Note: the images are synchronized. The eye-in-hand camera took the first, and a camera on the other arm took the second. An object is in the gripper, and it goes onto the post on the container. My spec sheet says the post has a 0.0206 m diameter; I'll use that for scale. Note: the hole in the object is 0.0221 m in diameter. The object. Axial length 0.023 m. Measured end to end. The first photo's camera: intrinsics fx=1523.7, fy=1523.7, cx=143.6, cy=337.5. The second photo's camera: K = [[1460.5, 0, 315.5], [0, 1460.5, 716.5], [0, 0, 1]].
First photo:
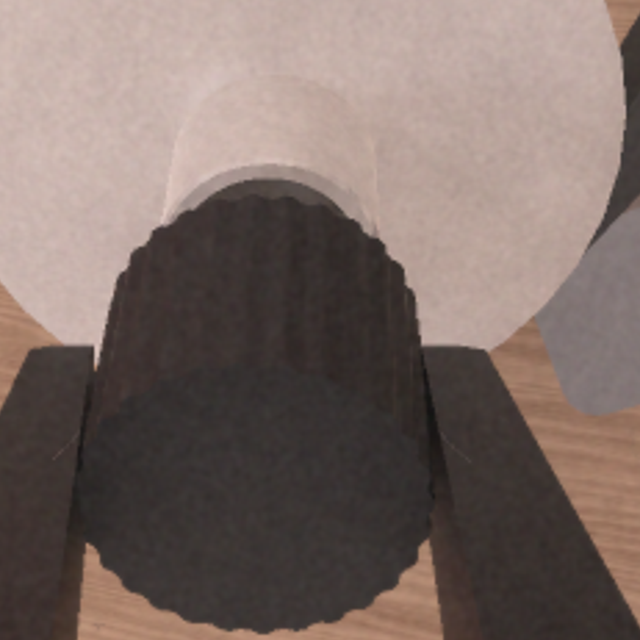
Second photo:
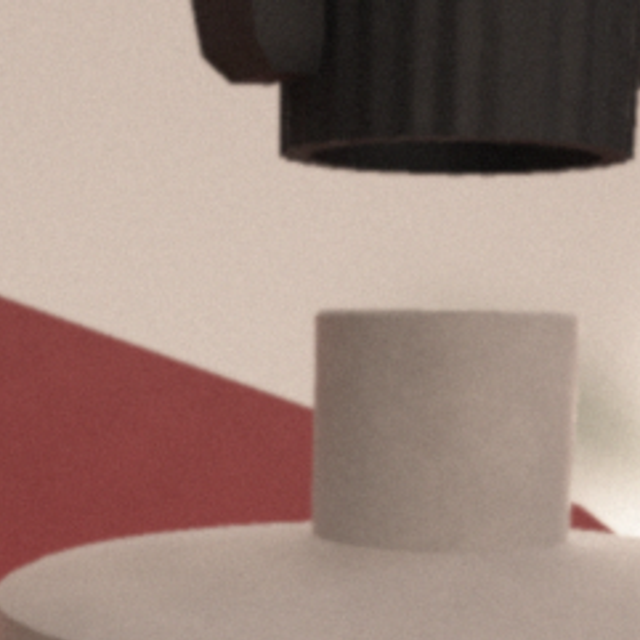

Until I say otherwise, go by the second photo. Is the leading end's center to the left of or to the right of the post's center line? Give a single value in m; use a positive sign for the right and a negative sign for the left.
0.000
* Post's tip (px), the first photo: (268, 257)
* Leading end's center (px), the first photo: (262, 328)
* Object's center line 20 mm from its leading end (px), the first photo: (253, 479)
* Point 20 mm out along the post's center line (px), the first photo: (261, 388)
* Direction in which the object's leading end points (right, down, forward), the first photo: [0.10, -0.58, 0.81]
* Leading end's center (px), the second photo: (454, 158)
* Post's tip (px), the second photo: (447, 311)
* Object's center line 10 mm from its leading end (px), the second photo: (460, 14)
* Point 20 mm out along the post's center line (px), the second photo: (458, 30)
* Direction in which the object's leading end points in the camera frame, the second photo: [-0.02, 0.97, 0.26]
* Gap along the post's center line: 0.011 m
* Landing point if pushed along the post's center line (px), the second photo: (448, 311)
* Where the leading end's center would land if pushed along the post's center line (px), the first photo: (266, 259)
